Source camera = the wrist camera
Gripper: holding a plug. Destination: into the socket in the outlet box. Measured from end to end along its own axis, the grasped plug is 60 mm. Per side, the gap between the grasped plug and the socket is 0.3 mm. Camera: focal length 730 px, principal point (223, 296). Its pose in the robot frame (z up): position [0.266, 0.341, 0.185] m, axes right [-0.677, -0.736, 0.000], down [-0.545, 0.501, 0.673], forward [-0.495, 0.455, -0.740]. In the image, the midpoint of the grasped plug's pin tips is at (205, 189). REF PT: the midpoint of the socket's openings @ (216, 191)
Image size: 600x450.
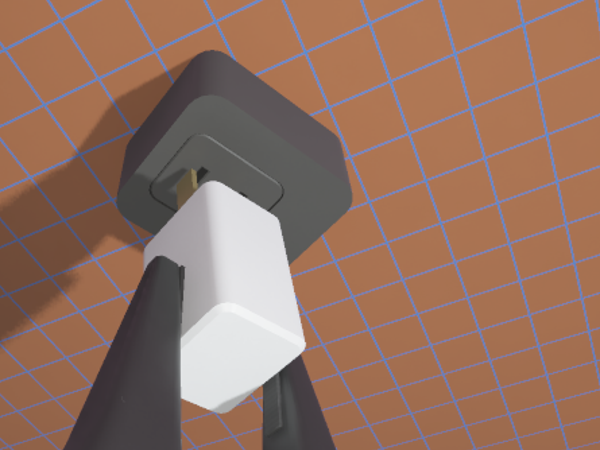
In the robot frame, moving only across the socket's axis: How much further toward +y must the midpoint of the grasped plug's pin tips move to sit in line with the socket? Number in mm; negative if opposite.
-0.8
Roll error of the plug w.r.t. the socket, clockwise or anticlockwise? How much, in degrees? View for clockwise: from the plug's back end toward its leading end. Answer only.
Clockwise, 1°
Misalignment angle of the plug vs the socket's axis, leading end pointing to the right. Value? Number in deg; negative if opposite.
-5
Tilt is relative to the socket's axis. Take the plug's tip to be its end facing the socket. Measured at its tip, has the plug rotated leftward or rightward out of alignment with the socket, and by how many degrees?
Leftward, 5°
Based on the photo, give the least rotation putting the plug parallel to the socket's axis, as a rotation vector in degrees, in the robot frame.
[-2, 4, 0]
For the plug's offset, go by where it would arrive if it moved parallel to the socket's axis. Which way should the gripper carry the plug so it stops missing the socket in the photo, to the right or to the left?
It should carry it to the right.
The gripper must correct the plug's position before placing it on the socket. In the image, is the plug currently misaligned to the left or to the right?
To the left
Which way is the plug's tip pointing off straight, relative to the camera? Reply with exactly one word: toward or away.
toward
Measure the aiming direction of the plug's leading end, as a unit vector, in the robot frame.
[0.08, 0.04, -1.00]
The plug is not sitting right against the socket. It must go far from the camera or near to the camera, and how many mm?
Far from the camera, by 1.7 mm.
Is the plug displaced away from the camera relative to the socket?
No
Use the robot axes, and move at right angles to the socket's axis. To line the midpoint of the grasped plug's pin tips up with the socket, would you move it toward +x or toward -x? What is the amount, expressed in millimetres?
-x, 3.2 mm
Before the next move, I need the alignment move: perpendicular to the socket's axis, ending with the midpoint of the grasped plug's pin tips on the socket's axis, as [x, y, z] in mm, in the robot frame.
[-3.2, -0.8, 0.0]
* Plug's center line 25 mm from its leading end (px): (212, 252)
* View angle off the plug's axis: 36°
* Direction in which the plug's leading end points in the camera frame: [-0.08, -0.69, 0.72]
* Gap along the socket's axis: 1.6 mm
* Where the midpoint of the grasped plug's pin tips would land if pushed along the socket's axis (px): (205, 185)
